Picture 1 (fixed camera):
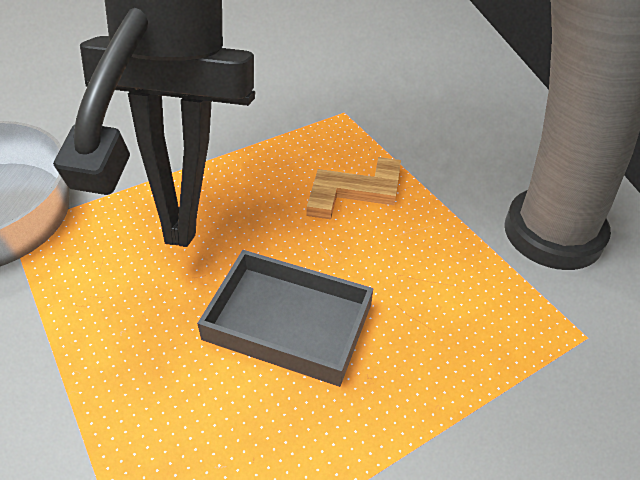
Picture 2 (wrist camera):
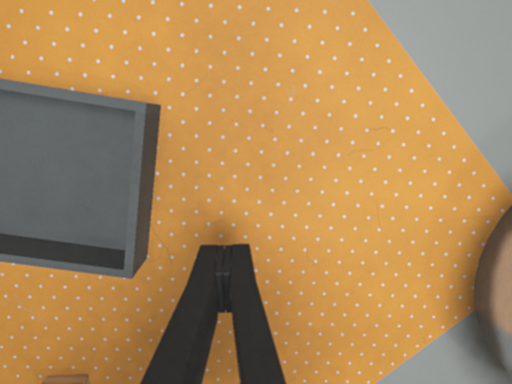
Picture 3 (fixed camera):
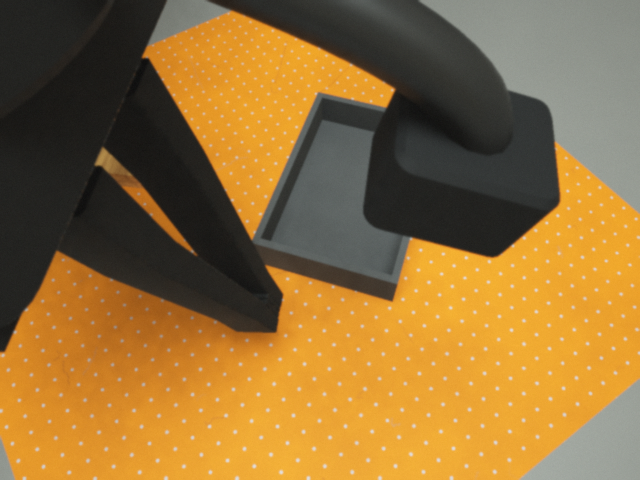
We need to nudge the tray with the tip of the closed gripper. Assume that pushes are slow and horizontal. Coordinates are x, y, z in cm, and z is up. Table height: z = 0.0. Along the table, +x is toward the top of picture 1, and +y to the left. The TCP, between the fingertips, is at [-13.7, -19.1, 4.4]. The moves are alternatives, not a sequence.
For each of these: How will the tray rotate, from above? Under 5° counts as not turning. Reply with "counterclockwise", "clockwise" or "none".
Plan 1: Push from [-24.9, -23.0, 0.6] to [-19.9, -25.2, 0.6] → clockwise
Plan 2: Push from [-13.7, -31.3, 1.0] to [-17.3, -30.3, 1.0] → clockwise
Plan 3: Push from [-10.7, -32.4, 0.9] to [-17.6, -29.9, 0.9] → clockwise
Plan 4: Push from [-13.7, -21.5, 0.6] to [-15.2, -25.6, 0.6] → clockwise
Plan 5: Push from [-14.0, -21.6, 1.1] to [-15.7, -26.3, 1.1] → clockwise
